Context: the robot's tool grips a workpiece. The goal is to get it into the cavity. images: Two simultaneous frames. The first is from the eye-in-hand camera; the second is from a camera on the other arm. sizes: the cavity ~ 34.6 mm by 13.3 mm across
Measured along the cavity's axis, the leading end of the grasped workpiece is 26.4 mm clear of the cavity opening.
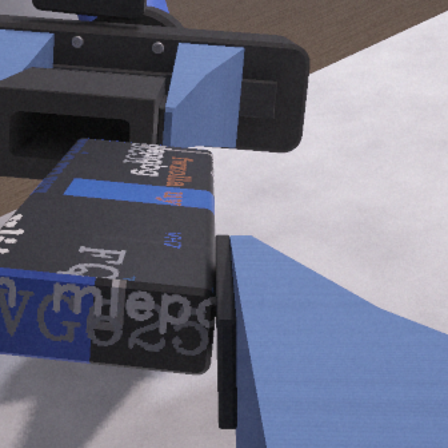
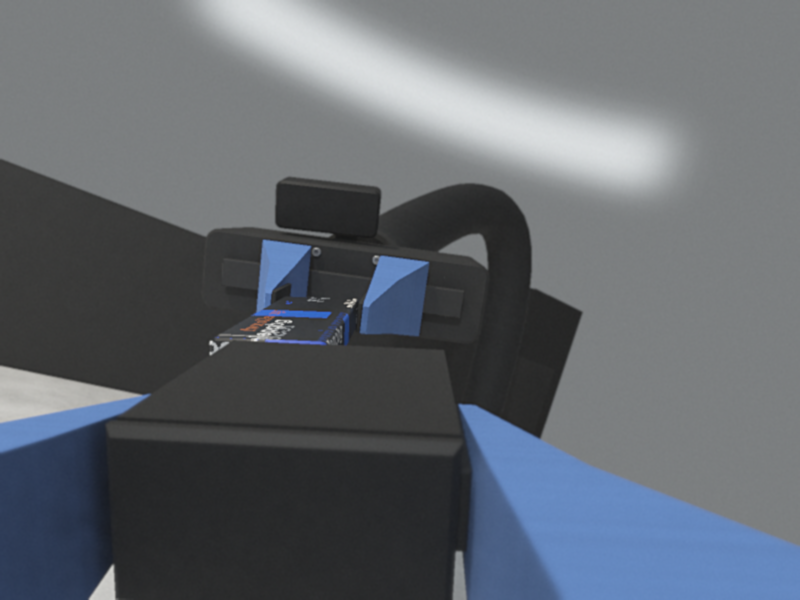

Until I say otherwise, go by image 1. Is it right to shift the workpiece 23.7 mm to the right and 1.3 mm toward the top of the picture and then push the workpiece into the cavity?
Not yet. That move goes the wrong way. Move the workpiece 23.7 mm to the left and 1.3 mm toward the top of the picture. Then guide it straight in.
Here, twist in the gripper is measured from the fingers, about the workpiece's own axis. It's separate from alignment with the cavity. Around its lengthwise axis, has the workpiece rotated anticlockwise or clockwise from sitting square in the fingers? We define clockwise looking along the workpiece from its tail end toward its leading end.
Clockwise
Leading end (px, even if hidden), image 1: [143, 167]
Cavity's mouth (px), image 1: [69, 138]
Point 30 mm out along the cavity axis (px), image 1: [43, 164]
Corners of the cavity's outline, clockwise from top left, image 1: [9, 110], [130, 120], [128, 165], [8, 155]
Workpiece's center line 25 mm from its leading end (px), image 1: [131, 198]
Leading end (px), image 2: [267, 361]
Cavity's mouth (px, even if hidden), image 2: [337, 400]
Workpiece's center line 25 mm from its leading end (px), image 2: [289, 340]
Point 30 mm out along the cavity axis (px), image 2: [353, 363]
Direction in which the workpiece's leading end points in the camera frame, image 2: [-0.03, 0.16, -0.99]
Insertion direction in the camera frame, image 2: [-0.03, 0.16, -0.99]
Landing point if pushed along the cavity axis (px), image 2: [234, 393]
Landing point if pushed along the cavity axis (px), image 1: [152, 143]
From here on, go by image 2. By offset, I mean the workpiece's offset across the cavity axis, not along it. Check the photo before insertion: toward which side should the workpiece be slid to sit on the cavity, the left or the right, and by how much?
The right, 23.7 mm
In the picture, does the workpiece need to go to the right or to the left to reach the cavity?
It needs to go to the right.
